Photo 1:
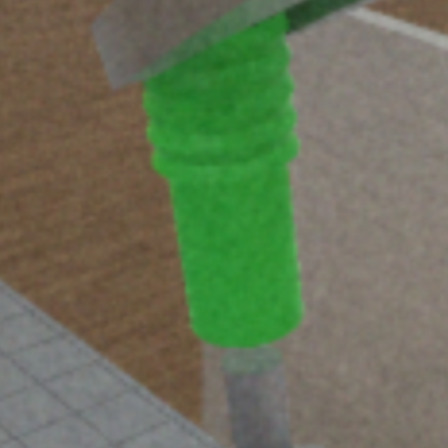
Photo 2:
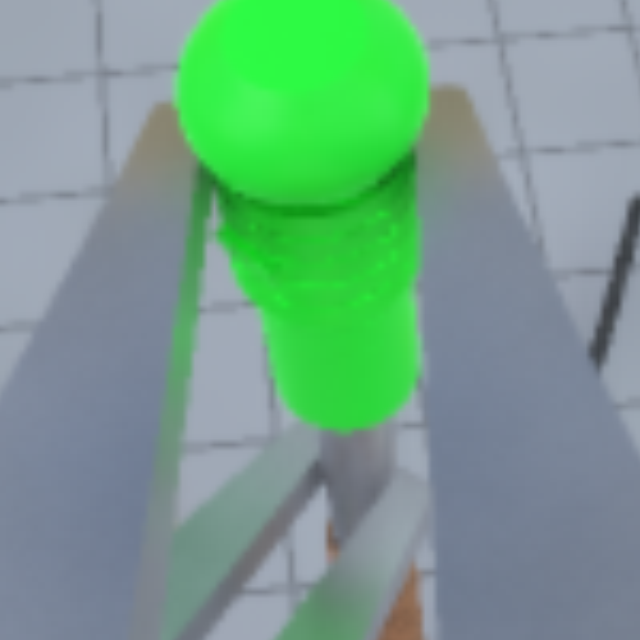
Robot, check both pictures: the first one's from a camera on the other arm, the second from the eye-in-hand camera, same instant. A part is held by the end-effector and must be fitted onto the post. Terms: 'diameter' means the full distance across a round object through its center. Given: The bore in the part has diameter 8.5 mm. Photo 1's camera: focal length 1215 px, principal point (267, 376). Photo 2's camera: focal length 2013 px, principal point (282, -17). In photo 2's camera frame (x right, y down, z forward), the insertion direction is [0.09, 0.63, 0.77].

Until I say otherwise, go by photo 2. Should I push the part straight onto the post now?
Yes. It's lined up and straight, so slide it straight on.
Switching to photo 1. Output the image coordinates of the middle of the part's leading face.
(247, 319)
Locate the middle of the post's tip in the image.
(252, 359)
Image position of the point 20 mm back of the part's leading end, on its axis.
(228, 171)
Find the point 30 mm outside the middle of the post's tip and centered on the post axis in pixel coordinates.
(224, 136)
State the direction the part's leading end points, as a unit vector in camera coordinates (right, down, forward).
[0.10, 0.84, 0.54]
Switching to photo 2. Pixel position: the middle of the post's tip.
(350, 393)
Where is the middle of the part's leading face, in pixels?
(346, 364)
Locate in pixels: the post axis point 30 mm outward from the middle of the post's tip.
(328, 226)
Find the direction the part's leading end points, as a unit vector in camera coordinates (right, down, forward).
[0.10, 0.63, 0.77]
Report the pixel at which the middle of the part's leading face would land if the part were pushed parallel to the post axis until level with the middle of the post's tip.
(350, 394)
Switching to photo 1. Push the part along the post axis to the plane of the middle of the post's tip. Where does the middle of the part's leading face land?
(252, 359)
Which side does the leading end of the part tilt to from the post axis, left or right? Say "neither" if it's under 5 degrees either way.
neither
